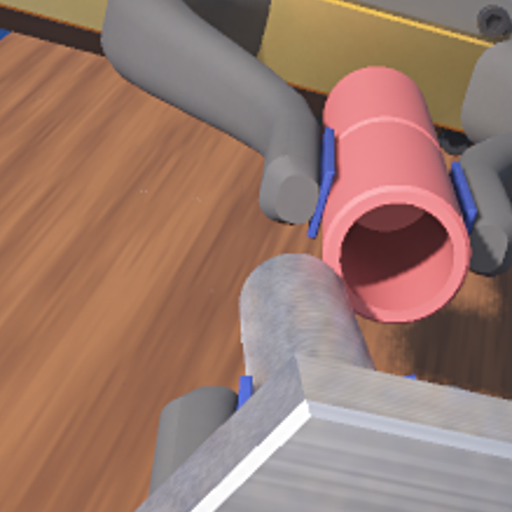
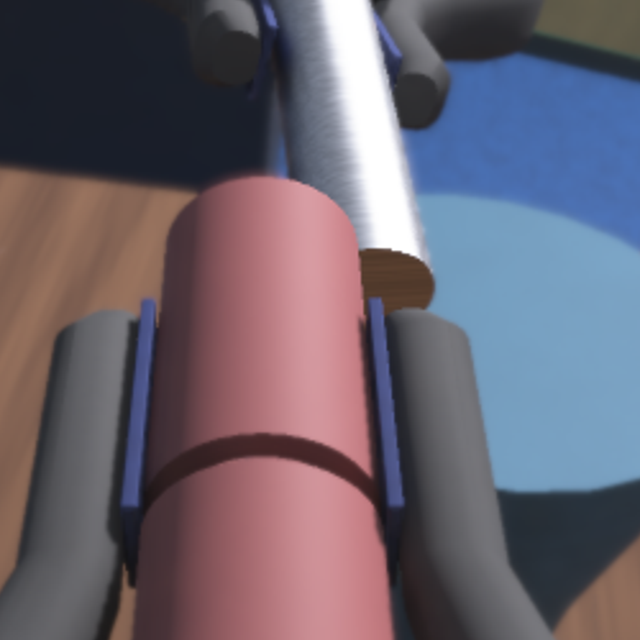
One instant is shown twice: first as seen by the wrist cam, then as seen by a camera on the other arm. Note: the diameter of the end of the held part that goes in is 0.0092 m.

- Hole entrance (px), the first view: (396, 257)
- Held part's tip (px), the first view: (293, 305)
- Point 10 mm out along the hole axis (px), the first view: (403, 303)
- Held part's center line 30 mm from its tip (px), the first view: (330, 457)
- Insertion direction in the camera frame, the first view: [-0.01, -0.34, 0.94]
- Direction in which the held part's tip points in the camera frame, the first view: [-0.12, -0.26, 0.96]
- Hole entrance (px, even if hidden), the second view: (261, 249)
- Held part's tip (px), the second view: (369, 294)
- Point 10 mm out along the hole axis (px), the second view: (261, 159)
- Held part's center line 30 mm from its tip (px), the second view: (322, 32)
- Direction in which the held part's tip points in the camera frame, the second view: [0.08, 0.66, -0.75]
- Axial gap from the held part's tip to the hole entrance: 2.0 mm
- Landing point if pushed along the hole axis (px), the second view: (371, 313)
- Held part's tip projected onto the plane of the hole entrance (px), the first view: (294, 296)

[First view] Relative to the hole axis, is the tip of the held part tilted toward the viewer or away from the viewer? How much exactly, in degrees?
Away, 4°

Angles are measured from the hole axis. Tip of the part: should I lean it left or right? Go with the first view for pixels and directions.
Right.

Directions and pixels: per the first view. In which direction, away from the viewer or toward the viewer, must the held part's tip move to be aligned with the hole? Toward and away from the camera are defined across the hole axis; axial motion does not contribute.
Toward

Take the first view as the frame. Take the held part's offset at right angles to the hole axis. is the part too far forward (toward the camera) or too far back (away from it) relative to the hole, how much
too far back, 3.2 mm
